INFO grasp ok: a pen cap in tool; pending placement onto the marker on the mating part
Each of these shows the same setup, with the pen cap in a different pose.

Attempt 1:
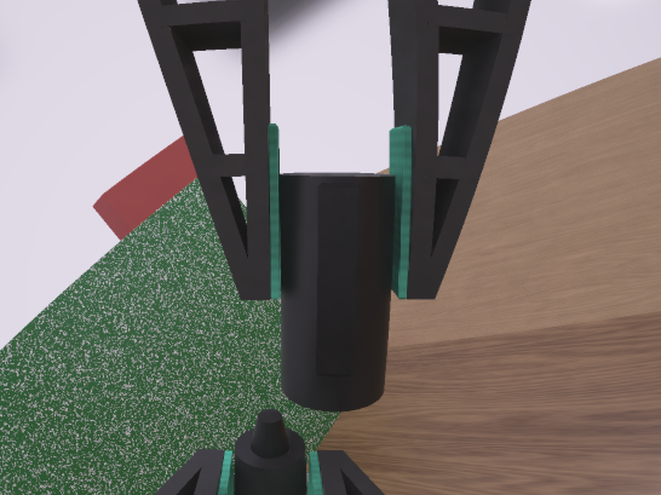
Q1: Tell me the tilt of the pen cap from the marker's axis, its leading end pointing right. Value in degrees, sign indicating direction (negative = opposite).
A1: 0.5

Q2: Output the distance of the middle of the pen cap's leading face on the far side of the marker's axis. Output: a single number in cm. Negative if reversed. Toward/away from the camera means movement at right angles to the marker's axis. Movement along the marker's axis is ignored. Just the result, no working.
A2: 0.6

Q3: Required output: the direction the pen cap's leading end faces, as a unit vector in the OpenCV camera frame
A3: [0.02, 0.96, 0.28]

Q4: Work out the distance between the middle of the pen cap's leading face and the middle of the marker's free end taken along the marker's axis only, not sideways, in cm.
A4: 0.2 cm

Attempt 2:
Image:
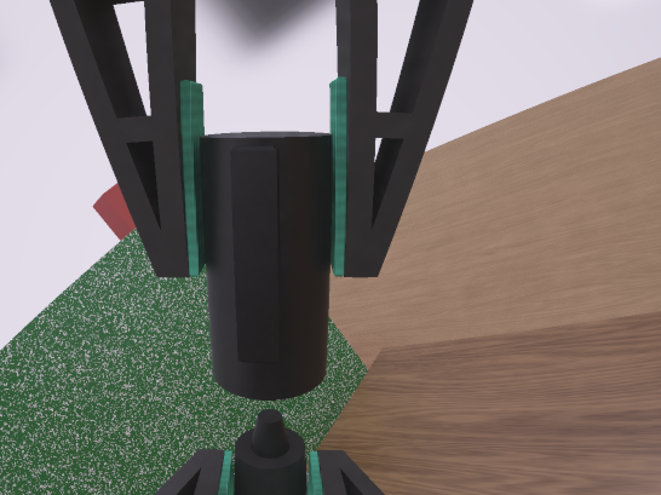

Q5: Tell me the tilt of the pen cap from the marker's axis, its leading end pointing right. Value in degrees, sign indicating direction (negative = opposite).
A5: 0.0

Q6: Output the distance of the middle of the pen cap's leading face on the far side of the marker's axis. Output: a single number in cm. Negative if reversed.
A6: 0.0

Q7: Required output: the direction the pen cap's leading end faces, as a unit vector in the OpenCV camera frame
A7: [0.02, 0.93, 0.37]

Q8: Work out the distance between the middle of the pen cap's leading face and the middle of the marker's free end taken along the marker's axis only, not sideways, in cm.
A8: 0.9 cm

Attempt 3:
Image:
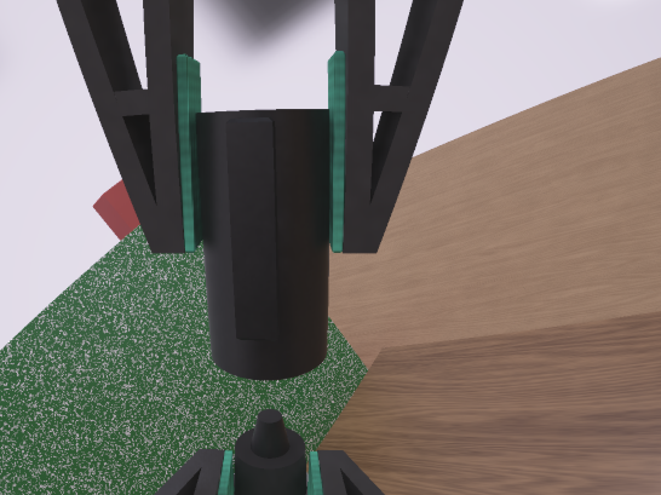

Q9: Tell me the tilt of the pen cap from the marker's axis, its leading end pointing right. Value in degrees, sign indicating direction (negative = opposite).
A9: 0.7

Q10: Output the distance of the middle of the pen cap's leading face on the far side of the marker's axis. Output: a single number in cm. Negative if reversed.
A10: 0.0

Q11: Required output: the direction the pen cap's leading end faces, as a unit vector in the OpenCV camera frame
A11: [0.03, 0.93, 0.37]

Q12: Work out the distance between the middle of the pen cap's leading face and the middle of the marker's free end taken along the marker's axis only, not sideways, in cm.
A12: 1.3 cm

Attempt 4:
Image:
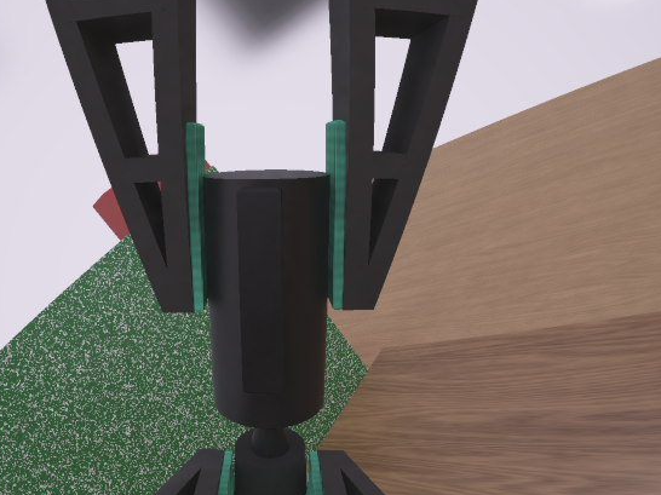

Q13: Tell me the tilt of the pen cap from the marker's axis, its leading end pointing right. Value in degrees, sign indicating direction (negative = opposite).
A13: 0.0

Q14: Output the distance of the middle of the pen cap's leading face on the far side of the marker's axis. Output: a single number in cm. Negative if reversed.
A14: 0.0

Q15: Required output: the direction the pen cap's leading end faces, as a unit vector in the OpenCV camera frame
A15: [0.02, 0.95, 0.32]

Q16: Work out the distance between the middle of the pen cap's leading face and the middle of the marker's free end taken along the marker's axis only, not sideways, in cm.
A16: 0.3 cm

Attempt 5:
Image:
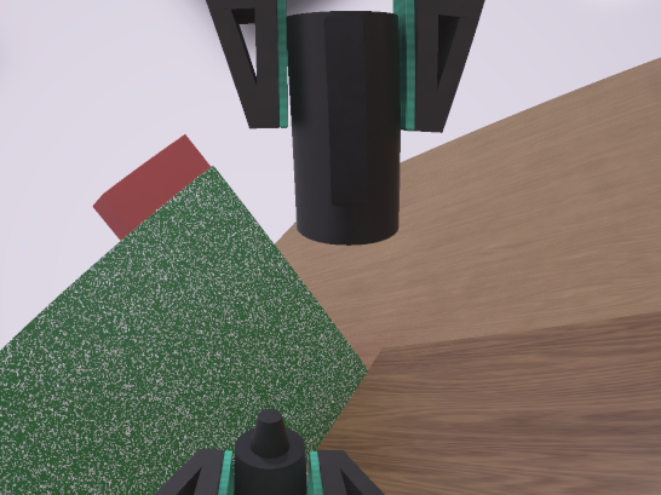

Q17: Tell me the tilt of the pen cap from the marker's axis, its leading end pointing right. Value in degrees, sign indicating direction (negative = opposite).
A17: 2.3

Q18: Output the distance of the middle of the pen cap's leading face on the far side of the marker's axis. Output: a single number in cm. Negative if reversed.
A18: 1.8

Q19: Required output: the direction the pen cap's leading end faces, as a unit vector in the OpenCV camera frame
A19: [0.07, 0.88, 0.46]

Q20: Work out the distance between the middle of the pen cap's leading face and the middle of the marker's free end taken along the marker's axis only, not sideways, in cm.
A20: 3.0 cm

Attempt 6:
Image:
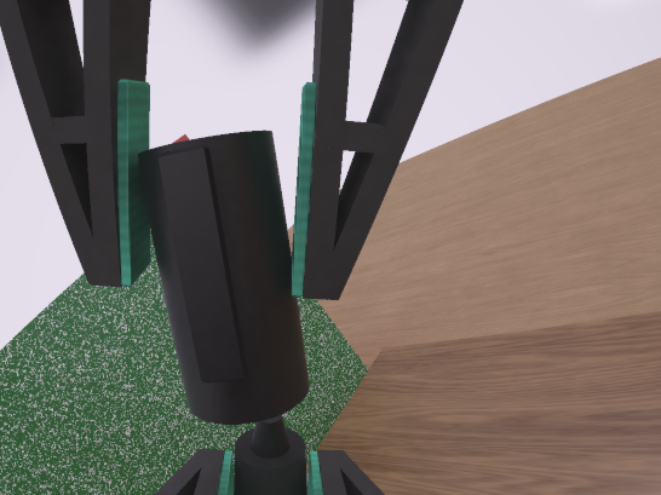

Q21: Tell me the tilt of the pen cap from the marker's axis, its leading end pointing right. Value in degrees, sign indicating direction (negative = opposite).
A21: 7.8

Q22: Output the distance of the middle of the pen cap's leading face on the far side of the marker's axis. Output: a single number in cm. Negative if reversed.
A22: -0.7

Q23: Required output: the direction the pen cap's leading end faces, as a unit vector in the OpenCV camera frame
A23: [0.16, 0.95, 0.25]

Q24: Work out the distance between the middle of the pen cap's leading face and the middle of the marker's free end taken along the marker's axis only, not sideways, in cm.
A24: 0.9 cm

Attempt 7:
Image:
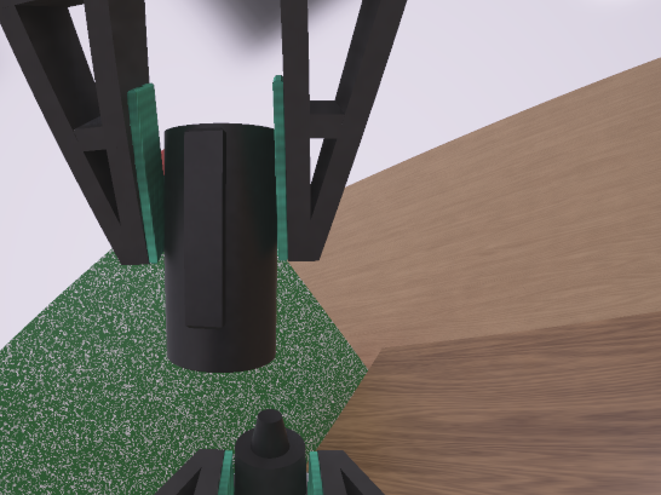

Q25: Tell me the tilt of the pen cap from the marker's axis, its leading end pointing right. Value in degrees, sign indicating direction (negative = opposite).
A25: -2.1

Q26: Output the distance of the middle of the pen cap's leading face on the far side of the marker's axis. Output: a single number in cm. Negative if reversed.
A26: 0.5

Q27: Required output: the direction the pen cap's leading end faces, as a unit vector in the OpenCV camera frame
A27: [-0.01, 0.98, 0.19]

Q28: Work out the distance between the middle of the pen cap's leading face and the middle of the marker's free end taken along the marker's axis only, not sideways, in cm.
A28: 1.0 cm

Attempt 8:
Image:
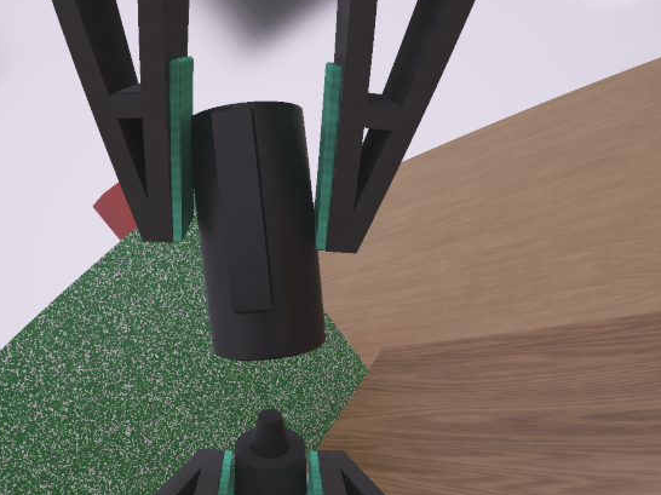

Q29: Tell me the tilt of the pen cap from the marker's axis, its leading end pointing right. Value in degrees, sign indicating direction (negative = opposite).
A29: 5.1

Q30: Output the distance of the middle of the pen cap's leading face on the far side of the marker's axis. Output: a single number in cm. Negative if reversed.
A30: 0.2

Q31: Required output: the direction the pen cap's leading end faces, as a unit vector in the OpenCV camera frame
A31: [0.11, 0.98, 0.14]

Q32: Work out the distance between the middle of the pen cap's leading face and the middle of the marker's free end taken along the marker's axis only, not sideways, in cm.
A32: 1.3 cm
